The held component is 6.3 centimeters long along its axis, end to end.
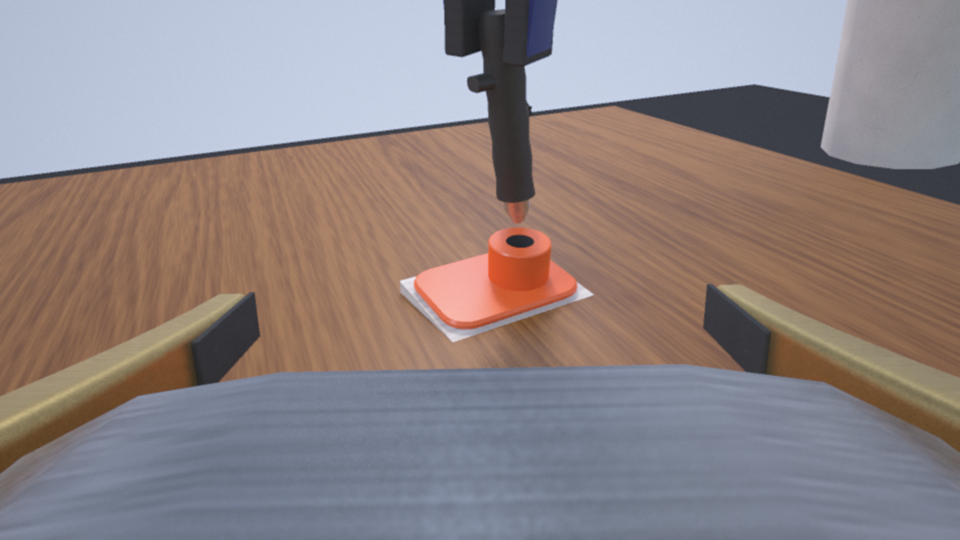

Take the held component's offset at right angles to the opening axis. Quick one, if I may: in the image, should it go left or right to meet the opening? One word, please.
right
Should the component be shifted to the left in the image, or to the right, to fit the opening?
It should be shifted to the right.
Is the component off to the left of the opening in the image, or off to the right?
It's off to the left.
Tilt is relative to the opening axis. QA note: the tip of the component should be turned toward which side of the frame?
Left
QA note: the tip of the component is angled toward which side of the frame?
Right
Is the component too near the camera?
No
